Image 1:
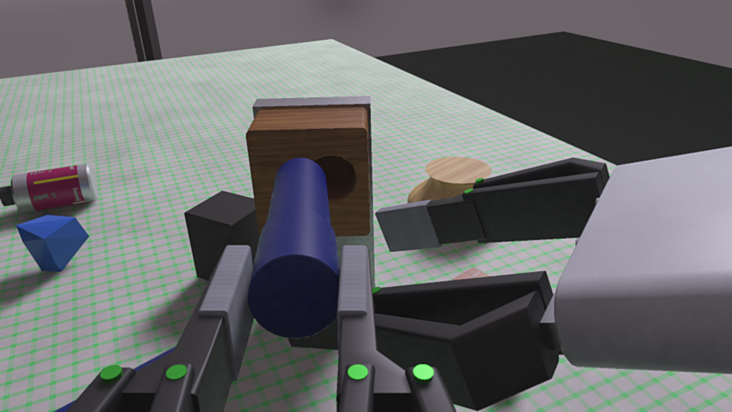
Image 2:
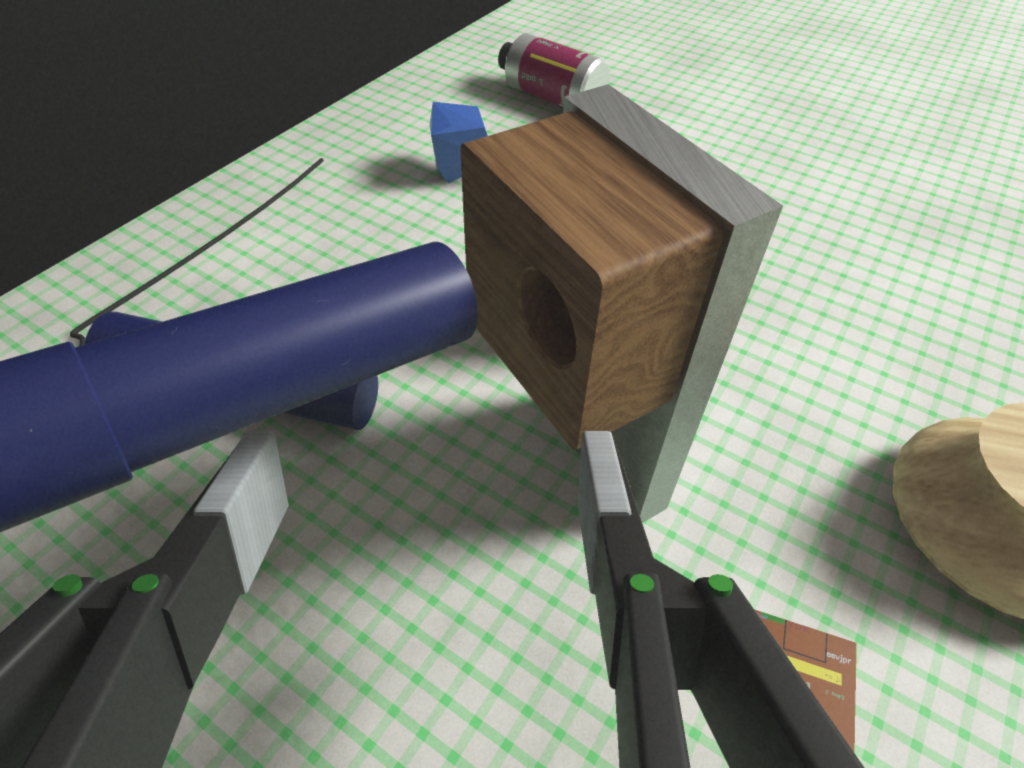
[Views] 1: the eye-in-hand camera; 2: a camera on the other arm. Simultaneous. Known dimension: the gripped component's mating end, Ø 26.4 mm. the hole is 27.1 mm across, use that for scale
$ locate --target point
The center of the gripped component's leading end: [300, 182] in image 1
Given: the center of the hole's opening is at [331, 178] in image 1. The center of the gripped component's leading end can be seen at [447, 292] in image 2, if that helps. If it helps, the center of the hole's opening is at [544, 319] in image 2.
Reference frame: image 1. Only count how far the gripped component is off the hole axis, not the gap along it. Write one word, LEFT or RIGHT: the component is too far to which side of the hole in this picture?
LEFT

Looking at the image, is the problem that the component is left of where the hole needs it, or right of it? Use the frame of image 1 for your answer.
It's left of it.

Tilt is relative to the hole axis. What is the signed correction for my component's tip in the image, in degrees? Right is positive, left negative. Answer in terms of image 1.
4°

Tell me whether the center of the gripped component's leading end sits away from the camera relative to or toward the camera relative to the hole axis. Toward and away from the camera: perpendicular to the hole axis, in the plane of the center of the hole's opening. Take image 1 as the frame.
toward

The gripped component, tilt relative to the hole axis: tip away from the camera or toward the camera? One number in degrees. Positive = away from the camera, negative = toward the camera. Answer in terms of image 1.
+9

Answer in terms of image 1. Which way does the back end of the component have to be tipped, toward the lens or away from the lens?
Away from the lens

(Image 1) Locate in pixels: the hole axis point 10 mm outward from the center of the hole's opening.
[330, 186]

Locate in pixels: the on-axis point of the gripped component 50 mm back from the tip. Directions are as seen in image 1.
[299, 216]

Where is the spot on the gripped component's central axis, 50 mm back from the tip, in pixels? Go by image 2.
[257, 357]

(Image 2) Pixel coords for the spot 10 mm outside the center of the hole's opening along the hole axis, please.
[512, 332]

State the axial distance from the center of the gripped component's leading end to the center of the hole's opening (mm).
20.8 mm

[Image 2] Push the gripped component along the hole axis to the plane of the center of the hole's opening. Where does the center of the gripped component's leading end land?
[516, 265]

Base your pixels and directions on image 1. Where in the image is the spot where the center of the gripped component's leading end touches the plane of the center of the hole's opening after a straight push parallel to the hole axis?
[304, 166]

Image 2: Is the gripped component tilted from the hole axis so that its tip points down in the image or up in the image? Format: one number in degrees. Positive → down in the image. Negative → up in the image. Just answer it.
+1
